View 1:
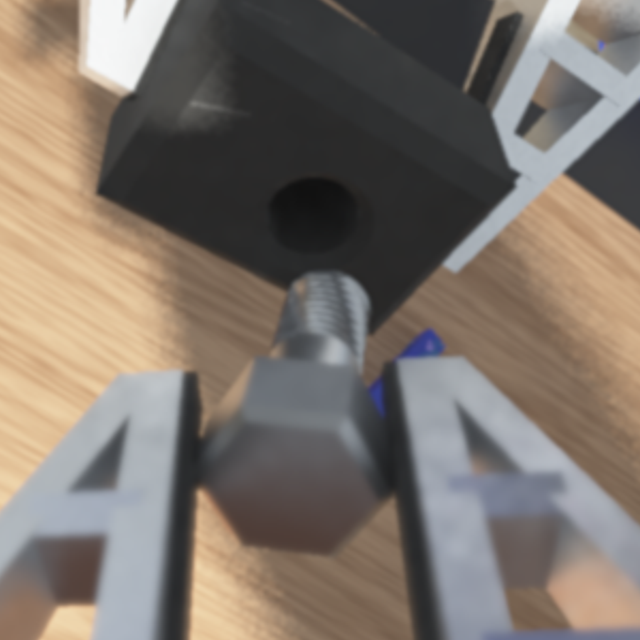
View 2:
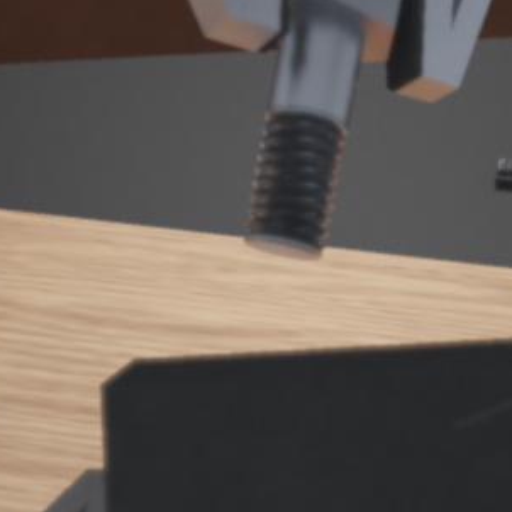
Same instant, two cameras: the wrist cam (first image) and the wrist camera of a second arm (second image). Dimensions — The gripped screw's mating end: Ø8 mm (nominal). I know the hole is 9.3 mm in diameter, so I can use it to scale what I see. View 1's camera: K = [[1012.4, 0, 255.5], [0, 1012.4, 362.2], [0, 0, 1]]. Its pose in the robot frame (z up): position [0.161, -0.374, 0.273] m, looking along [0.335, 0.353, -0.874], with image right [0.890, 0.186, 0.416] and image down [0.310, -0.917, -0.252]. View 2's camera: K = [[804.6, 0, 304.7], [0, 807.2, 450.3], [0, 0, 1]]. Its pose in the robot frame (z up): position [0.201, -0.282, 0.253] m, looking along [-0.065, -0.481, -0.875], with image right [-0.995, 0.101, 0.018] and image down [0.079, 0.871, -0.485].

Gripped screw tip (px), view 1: (327, 307)
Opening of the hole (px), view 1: (313, 224)
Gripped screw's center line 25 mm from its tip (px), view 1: (292, 469)
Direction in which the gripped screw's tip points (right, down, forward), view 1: [0.16, -0.51, 0.85]
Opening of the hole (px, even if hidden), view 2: (302, 366)
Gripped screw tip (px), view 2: (282, 250)
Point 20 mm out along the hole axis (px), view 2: (292, 154)
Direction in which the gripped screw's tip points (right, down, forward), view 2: [-0.20, 0.98, 0.08]
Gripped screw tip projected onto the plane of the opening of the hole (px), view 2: (288, 368)
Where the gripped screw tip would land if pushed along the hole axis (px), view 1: (321, 235)
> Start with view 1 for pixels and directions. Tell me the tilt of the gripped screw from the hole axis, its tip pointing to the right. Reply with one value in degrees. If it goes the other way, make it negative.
+8
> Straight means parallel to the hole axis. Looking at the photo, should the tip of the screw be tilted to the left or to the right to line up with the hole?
To the left.
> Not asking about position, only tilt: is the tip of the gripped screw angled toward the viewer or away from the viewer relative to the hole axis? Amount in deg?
Away, 13 deg
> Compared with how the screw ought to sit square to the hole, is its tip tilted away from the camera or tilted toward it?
Away from the camera
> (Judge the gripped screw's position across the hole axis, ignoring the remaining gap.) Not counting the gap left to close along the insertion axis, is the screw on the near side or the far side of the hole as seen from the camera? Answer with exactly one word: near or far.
far
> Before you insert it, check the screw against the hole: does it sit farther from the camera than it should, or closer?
Farther
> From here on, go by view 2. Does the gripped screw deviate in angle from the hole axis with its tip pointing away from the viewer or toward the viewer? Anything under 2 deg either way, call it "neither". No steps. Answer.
Away
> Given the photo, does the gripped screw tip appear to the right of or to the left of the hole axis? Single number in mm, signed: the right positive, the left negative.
-1
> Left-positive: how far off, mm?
1 mm
